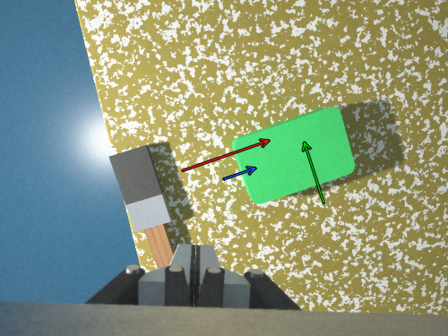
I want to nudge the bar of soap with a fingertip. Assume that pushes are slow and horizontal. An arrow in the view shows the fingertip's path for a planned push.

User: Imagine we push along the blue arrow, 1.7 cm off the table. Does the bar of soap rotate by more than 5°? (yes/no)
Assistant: no
